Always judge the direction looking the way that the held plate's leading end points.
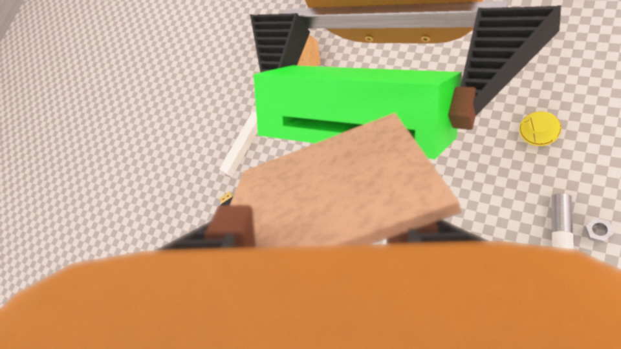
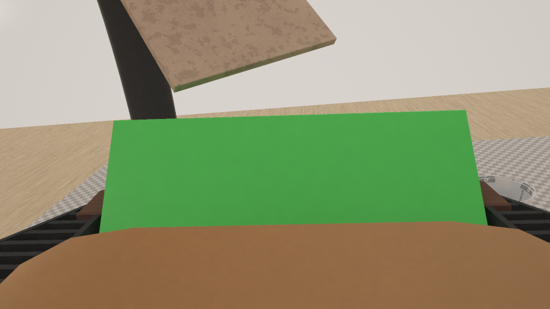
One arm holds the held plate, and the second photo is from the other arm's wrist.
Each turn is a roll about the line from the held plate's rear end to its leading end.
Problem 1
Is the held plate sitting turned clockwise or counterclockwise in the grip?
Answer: Counterclockwise

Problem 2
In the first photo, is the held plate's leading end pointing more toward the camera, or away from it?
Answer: Away
